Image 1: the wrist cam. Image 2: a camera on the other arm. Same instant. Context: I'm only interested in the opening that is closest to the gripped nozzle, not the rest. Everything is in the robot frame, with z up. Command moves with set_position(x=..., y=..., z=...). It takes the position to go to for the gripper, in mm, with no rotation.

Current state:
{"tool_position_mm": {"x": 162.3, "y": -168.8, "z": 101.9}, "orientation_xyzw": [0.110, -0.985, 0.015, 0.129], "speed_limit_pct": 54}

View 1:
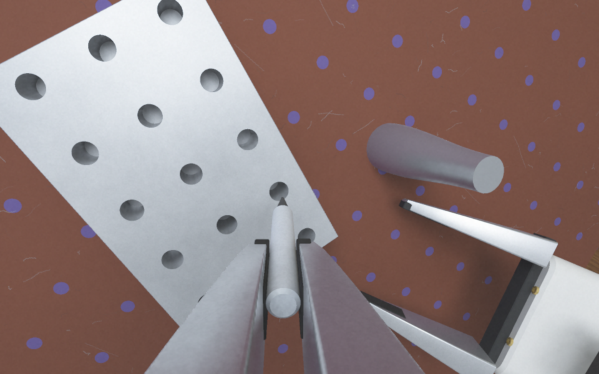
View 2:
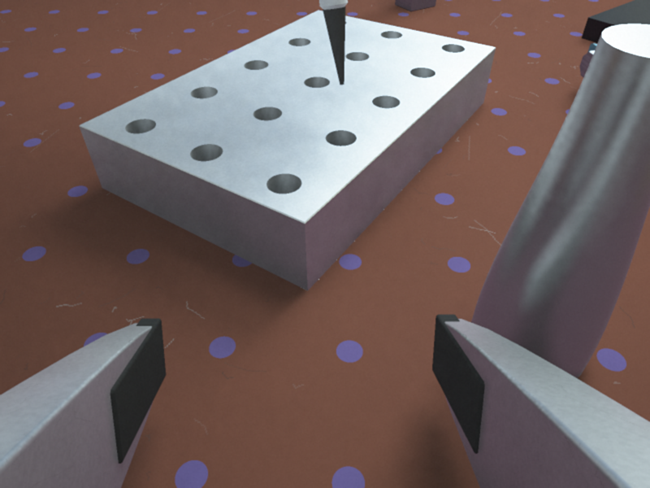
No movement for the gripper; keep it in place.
set_position(x=162.3, y=-168.8, z=101.9)
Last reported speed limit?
54%
